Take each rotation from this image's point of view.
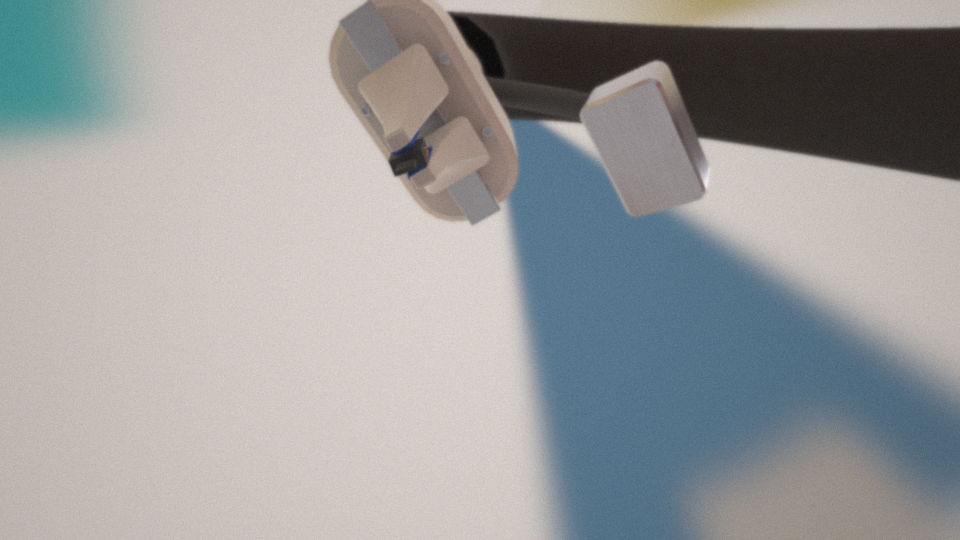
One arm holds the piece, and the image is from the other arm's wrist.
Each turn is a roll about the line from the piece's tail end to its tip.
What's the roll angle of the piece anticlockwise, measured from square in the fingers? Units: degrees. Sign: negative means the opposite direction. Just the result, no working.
-11
